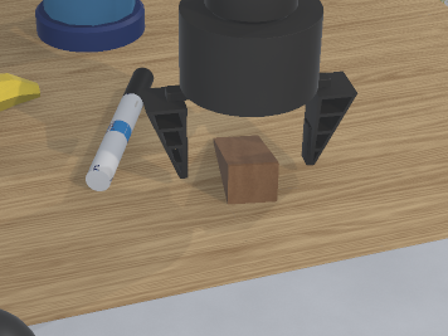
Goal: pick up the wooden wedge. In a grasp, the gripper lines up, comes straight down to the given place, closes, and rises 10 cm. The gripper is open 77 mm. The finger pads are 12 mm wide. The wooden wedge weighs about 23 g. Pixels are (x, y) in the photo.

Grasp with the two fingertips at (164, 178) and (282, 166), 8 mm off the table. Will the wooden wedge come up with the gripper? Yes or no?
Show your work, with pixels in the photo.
Way in: clear.
The fingers overlap it by 15 mm from their tips.
Width at the pads: 30 mm
Once gripped, the pads press on it head-on.
Weight: about 23 g
Center of mass: (246, 166), 1 mm horizontally from the middle of where it's gripped
The pads can hold that.
Answer: Yes
